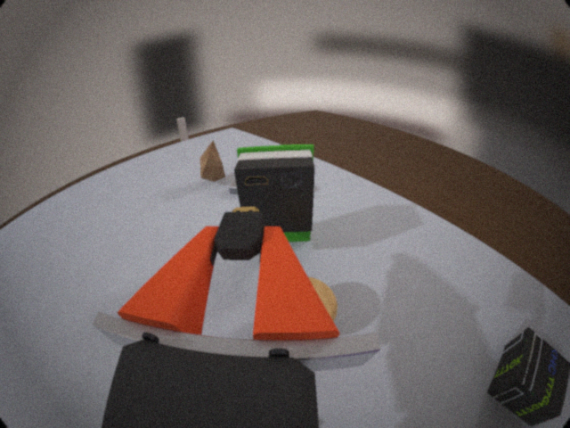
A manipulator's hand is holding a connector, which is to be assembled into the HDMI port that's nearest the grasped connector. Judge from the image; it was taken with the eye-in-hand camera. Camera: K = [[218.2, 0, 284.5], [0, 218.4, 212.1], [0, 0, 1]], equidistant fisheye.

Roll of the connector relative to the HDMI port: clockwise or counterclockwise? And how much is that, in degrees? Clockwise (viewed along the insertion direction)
Clockwise, 3°
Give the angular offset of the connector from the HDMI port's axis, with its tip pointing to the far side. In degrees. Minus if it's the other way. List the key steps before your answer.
If it were straight, the connector would be seen about 36° from end-on
It's seen about 30° from end-on
Its back end leans 36 - 30 = 6° to the near side, so its tip points to the far side
Answer: 6
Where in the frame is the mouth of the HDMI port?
[256, 180]
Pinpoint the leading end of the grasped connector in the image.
[245, 210]
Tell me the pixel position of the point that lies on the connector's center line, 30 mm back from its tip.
[237, 246]
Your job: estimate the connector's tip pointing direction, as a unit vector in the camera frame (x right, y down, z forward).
[-0.04, -0.49, 0.87]
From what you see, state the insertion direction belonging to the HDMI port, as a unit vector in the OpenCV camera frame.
[-0.02, -0.58, 0.82]
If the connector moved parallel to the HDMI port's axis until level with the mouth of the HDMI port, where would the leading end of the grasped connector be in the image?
[253, 179]
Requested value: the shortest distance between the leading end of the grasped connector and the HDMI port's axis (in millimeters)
2.2 mm
